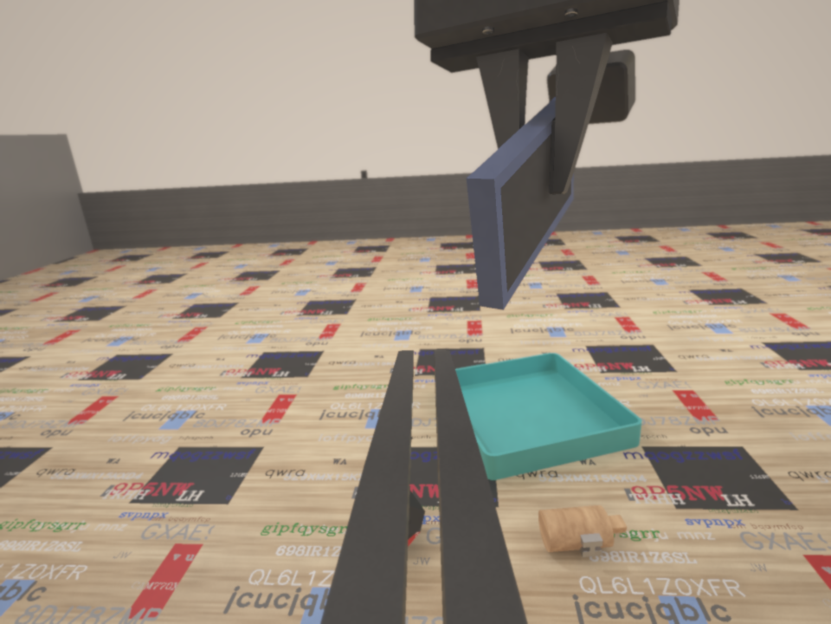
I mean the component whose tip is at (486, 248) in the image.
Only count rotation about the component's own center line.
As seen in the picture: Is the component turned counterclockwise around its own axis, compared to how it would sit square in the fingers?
No
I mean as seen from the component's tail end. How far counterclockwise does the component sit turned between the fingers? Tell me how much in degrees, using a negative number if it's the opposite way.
4
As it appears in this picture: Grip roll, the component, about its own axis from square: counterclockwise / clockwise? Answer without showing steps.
Clockwise
